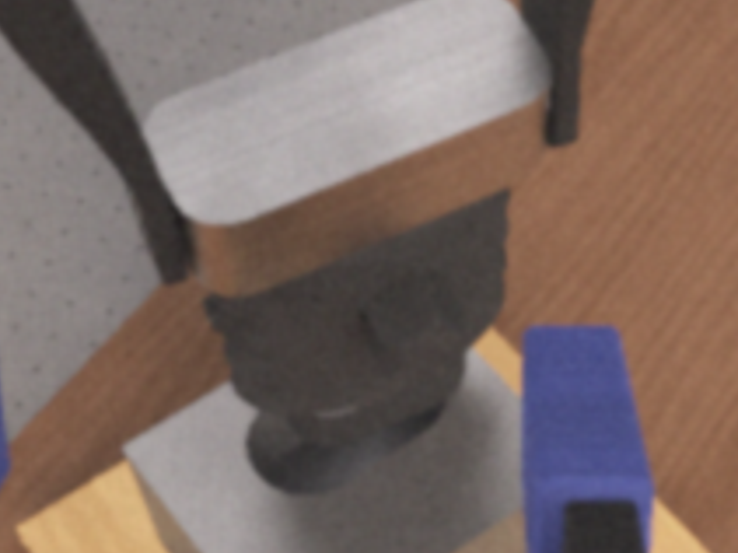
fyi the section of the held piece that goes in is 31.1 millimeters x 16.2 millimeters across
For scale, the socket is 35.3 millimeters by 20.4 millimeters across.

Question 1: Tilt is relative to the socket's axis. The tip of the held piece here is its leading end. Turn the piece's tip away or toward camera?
toward
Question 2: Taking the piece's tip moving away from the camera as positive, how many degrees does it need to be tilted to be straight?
-4°
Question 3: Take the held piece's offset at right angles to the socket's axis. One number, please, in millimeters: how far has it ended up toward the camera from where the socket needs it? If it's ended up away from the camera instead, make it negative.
-3.5 mm
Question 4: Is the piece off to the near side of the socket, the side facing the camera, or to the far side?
far
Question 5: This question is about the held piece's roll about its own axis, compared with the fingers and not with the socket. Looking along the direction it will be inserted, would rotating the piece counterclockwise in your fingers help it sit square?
No
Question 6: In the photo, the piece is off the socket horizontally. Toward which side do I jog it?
The left side
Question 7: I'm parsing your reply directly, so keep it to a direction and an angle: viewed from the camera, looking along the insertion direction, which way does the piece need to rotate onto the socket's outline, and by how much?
counterclockwise 10°
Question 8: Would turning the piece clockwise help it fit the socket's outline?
No.
